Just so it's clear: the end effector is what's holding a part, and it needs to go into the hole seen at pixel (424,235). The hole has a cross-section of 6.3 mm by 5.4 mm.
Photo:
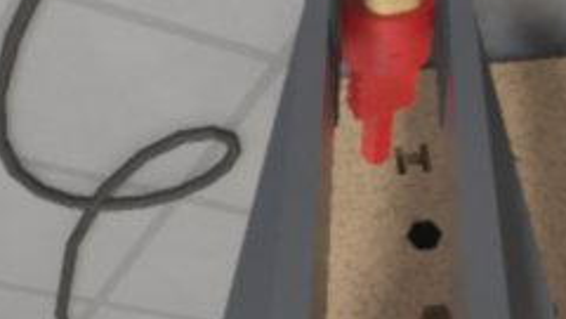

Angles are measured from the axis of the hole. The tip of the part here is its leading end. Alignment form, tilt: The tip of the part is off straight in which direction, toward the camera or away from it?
The tip is off straight by 6.8° toward the camera.

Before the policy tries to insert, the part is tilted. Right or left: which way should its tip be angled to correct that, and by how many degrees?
Right, 4.0 degrees

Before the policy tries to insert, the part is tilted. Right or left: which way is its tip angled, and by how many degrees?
Left, 4.0 degrees

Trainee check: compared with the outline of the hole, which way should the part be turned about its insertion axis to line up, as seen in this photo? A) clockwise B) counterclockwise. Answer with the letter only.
A

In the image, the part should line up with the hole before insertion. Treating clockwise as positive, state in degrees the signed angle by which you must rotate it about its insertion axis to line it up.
+17.1°

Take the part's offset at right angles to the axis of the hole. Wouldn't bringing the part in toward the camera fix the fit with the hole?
Yes

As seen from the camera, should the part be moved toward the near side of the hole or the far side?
near

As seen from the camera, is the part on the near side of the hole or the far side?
far

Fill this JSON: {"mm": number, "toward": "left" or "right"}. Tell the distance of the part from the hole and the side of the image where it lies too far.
{"mm": 8.3, "toward": "left"}
